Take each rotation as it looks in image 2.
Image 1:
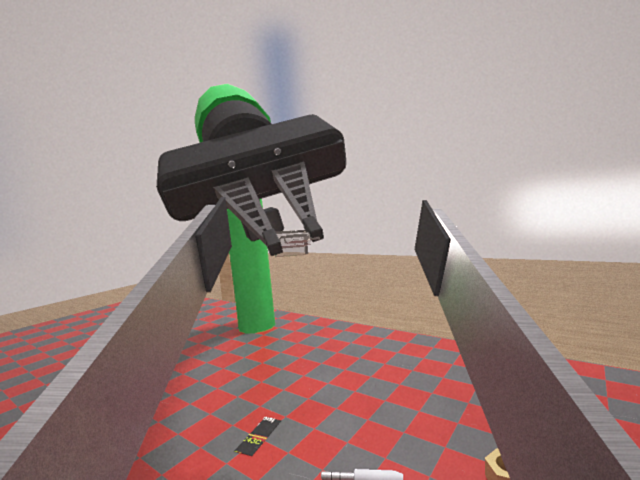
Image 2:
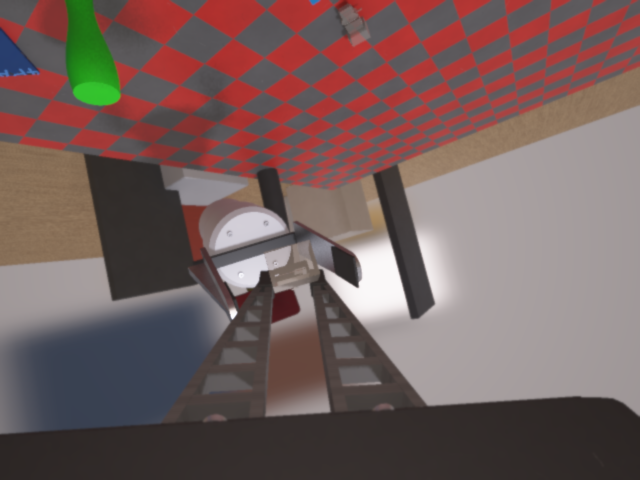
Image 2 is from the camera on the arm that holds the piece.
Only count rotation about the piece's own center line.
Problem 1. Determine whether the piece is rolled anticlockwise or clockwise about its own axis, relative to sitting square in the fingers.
anticlockwise
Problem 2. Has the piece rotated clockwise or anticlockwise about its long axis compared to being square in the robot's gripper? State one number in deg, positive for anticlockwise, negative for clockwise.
+14
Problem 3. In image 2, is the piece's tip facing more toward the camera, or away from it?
away
